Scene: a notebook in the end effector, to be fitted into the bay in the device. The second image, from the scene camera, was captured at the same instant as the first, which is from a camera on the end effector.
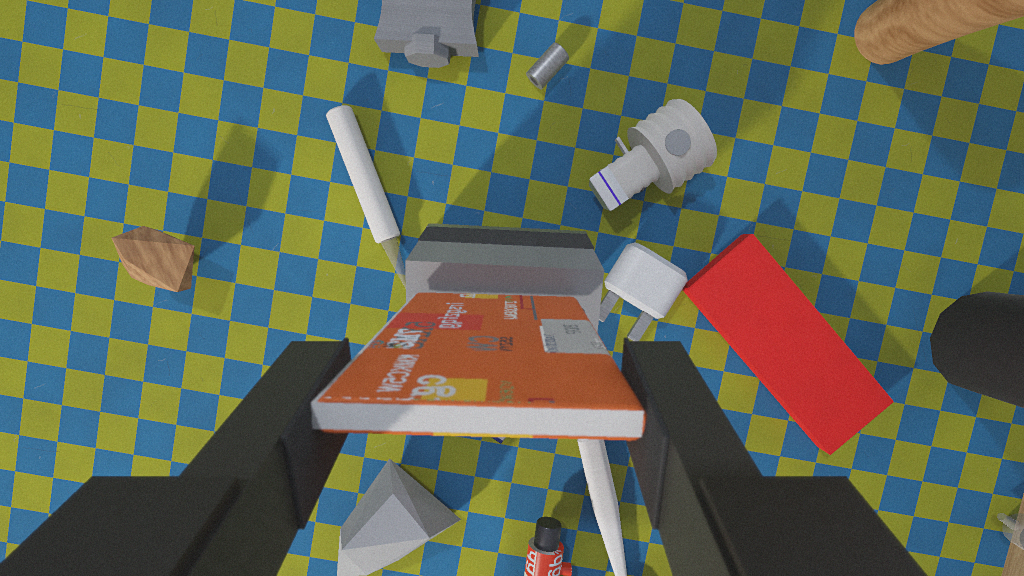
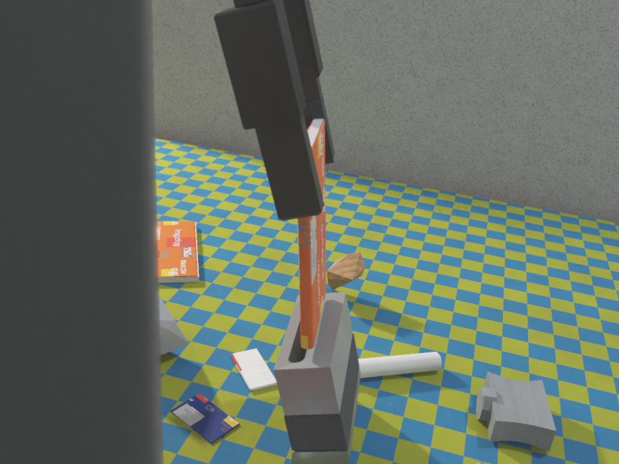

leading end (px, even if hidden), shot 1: [496, 303]
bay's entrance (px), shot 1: [504, 313]
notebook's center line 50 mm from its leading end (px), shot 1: [491, 335]
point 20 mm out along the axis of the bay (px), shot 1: [503, 333]
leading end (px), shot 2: [314, 317]
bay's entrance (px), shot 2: [304, 328]
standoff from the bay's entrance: 5.2 mm
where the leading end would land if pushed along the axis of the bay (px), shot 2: [315, 324]
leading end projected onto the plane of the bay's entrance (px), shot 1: [496, 298]
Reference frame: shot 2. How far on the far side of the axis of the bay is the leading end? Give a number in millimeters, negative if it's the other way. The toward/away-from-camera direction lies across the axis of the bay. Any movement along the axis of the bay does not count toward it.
1.5
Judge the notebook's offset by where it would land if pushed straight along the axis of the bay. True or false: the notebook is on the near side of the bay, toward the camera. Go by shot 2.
False
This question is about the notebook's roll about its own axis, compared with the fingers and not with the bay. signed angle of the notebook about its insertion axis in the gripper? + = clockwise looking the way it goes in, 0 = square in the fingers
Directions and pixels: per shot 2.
+2°
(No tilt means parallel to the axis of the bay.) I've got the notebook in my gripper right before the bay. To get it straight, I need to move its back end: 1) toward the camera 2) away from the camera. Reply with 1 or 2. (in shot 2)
2
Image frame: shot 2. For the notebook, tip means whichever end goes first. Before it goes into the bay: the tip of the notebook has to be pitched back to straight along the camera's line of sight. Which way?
Toward the lens
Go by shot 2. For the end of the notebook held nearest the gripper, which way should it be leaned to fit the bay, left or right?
left
